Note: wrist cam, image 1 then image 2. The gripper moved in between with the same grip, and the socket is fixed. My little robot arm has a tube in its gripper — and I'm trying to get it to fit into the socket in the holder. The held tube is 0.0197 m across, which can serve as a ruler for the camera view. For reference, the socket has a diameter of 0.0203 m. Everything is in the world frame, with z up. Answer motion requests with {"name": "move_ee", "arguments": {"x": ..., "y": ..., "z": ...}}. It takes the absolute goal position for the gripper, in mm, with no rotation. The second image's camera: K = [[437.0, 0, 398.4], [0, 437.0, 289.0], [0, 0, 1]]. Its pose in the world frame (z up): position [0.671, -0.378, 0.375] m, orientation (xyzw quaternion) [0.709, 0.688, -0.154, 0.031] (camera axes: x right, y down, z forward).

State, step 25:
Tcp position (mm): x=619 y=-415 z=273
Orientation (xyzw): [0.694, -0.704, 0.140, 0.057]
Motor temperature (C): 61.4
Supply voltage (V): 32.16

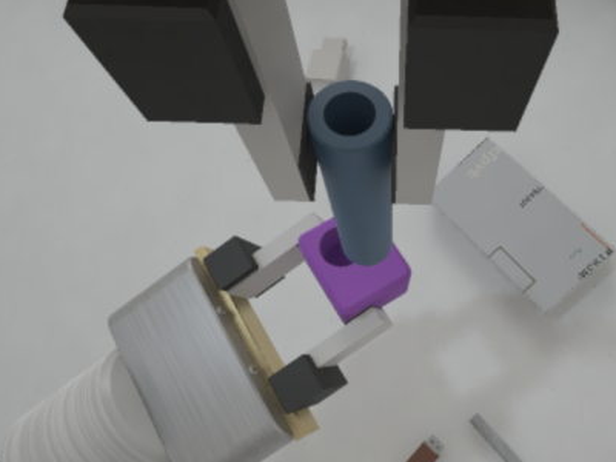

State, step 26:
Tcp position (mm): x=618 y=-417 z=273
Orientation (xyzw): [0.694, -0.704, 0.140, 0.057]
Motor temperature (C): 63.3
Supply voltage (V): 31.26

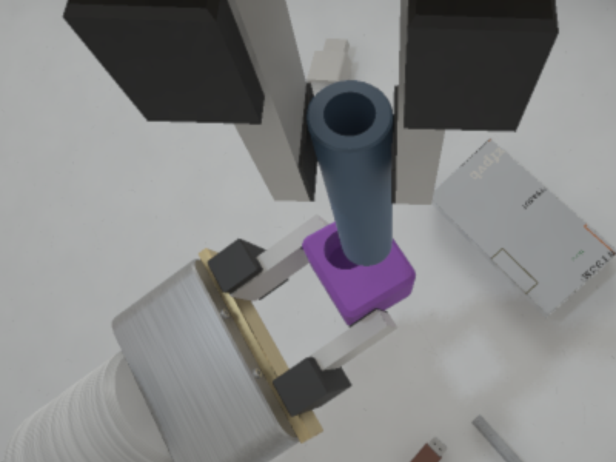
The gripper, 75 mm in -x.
{"name": "move_ee", "arguments": {"x": 543, "y": -417, "z": 273}}
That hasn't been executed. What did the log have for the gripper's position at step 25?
x=619 y=-415 z=273
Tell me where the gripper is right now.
x=618 y=-417 z=273
